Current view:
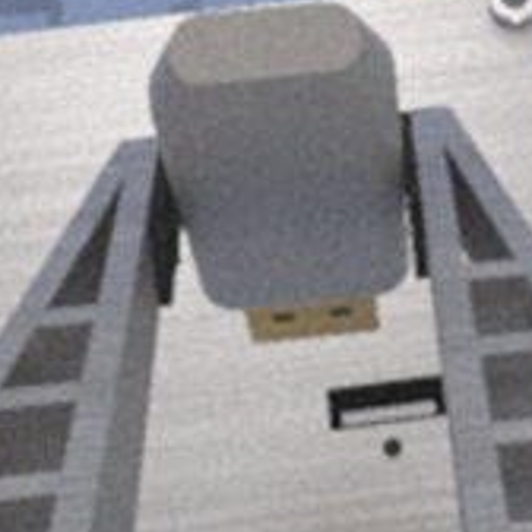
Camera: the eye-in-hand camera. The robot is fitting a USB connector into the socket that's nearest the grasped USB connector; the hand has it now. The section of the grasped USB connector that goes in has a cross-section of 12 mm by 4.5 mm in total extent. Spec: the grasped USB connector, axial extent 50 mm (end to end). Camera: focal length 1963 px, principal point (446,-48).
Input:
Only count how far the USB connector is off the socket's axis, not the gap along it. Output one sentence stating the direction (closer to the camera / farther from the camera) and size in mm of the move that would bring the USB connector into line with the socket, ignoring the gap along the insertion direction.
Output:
Move it 2 mm farther from the camera.
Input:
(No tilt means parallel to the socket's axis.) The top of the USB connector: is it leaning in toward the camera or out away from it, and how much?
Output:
In toward the camera, 8.0 degrees
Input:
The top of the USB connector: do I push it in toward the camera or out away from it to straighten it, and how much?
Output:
Out away from the camera, 8.0 degrees
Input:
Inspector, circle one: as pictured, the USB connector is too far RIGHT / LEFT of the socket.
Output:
Left
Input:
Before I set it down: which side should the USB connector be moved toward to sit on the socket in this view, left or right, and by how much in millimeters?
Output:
Right, 6 millimeters
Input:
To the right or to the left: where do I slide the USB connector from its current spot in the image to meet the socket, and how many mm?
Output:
To the right, 6 mm
